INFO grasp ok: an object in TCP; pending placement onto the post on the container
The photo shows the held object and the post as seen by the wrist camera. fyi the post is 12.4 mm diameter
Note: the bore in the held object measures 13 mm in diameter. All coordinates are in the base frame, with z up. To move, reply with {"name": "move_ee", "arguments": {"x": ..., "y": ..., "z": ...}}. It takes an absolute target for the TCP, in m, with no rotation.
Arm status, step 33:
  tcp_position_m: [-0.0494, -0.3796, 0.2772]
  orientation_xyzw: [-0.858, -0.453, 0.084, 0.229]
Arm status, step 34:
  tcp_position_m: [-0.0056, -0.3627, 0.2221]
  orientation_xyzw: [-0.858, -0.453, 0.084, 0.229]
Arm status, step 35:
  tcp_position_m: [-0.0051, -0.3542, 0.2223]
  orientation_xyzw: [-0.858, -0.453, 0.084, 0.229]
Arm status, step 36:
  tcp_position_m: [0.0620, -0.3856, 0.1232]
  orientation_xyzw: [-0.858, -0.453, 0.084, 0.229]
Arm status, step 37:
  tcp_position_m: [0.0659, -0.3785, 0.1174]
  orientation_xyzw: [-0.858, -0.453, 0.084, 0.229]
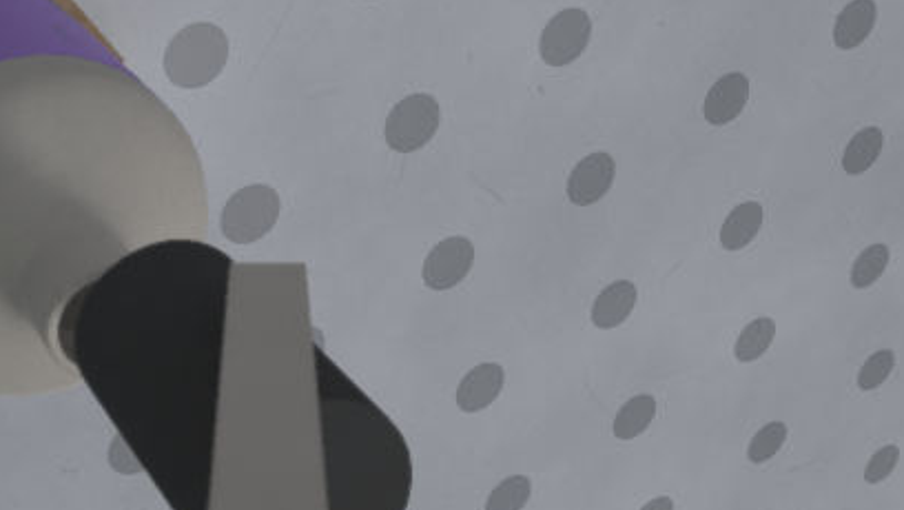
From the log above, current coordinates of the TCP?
[0.0659, -0.3785, 0.1174]
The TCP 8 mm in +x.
{"name": "move_ee", "arguments": {"x": 0.0739, "y": -0.3785, "z": 0.1174}}
